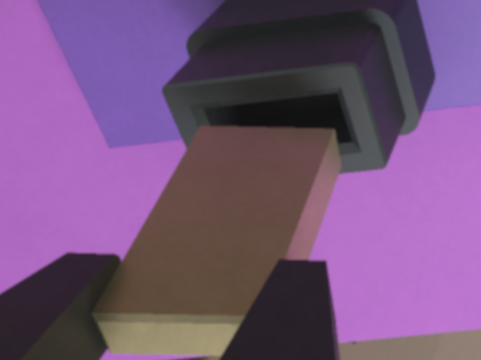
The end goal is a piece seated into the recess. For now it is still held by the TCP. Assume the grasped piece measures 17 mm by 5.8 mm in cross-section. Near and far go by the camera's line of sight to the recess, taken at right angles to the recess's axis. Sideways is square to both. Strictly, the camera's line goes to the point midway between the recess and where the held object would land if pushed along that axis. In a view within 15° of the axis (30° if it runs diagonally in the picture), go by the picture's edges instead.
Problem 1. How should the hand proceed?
Swing the piece's rear end 4° left and 4° toward the camera, pivoting on its tip. Roll it 9° counterclockwise, as seen from its rear end. Shift the piece 1 mm left and 1 mm away from the camera. Then guide it straight in.

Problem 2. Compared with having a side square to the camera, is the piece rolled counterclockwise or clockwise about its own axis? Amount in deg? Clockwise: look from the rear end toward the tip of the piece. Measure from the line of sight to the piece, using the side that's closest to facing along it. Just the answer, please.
30° counterclockwise

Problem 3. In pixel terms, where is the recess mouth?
[276, 129]

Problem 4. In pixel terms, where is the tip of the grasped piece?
[273, 144]

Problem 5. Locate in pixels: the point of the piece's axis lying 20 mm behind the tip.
[229, 239]

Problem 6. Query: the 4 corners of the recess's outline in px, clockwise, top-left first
[200, 112], [335, 96], [351, 146], [220, 161]

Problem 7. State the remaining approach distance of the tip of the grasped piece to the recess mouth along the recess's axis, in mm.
5 mm

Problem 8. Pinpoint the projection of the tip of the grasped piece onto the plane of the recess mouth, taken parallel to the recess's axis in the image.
[283, 128]

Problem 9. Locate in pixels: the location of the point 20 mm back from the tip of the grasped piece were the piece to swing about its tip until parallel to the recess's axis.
[222, 224]

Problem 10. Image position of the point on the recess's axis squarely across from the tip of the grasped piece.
[266, 145]
